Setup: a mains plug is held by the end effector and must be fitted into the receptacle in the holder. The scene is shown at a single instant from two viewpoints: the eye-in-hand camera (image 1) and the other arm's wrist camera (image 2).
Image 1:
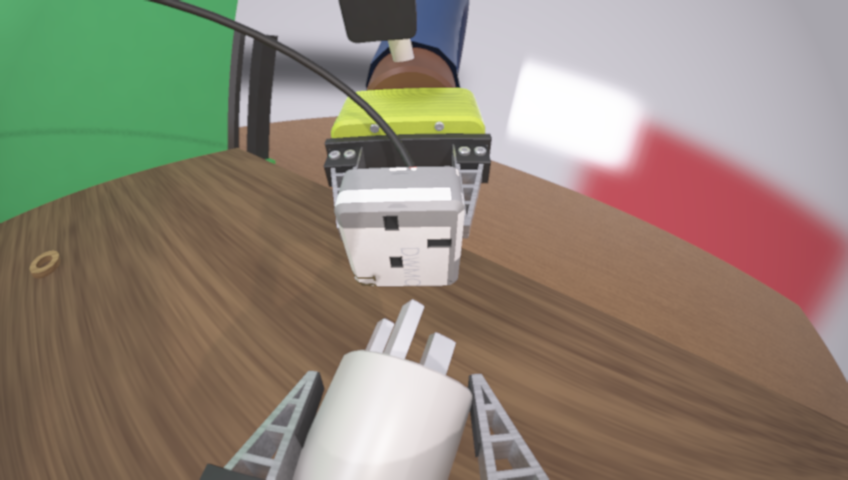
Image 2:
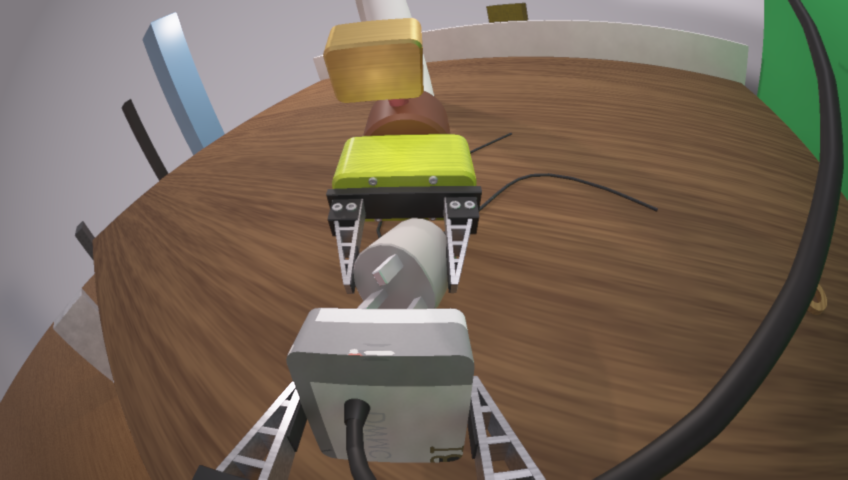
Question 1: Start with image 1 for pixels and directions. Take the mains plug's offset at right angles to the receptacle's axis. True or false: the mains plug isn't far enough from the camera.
False

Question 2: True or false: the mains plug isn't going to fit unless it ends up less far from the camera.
True

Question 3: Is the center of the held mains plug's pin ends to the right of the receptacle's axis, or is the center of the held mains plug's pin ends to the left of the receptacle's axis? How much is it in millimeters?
Right, 2 mm

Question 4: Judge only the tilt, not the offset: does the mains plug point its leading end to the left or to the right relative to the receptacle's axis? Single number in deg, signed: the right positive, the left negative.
18

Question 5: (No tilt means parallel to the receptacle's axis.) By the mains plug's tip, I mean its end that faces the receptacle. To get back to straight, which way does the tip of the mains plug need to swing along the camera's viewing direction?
Away from the camera

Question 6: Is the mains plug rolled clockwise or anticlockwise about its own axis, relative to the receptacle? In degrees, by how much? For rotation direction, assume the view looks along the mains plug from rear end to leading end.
Clockwise, 30°

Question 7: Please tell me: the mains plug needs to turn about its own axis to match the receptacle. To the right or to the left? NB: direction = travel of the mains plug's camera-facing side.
Left
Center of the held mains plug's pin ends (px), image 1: (424, 327)
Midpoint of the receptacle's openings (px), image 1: (419, 243)
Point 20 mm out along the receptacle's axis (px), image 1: (418, 288)
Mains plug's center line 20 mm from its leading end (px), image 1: (402, 384)
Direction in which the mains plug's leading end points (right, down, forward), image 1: [0.32, -0.73, 0.61]
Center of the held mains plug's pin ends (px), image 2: (375, 308)
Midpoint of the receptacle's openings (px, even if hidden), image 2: (367, 354)
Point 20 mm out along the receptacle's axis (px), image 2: (374, 319)
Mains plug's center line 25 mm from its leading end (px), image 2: (398, 282)
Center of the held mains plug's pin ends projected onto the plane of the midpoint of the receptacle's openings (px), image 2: (363, 363)
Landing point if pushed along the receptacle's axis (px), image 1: (423, 250)
